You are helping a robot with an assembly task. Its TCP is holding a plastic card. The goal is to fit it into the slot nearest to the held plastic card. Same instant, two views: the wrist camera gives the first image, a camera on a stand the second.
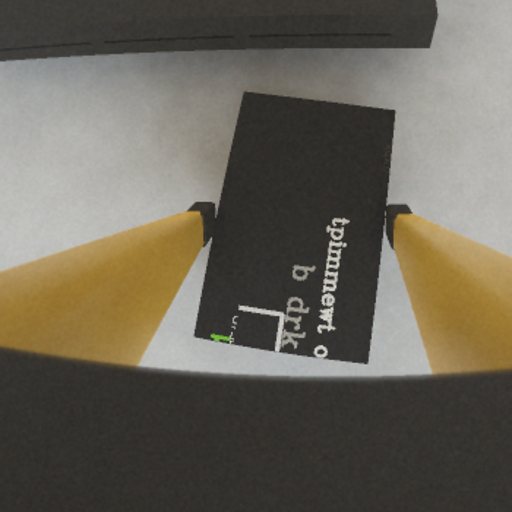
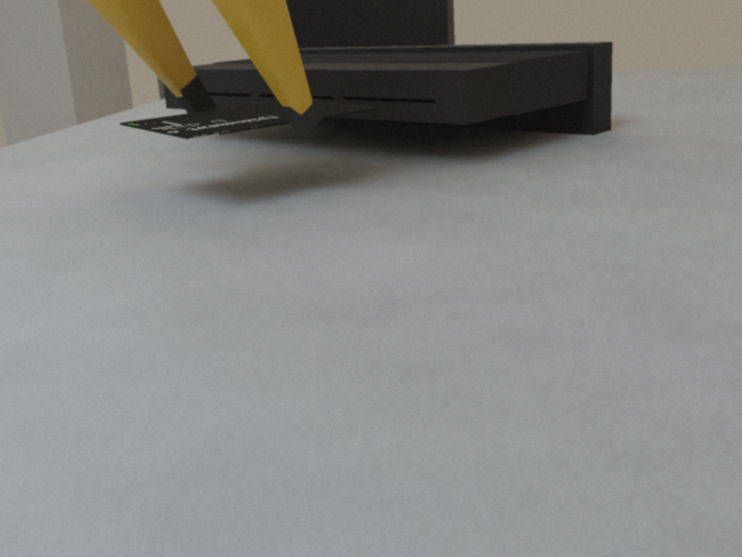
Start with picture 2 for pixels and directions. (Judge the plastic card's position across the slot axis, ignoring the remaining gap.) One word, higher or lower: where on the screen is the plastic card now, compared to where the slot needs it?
higher
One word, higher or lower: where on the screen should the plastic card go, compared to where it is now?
lower
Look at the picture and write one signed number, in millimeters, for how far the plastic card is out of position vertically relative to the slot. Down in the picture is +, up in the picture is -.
-2 mm
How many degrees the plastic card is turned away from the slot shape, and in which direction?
2° clockwise
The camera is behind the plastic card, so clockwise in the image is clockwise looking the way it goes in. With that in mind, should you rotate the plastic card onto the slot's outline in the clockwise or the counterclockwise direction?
Rotate it in the counterclockwise direction.
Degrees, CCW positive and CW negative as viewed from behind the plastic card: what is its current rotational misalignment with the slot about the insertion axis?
-2°
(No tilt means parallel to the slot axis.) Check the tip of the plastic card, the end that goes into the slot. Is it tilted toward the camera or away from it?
Toward the camera
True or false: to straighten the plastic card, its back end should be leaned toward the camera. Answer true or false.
true
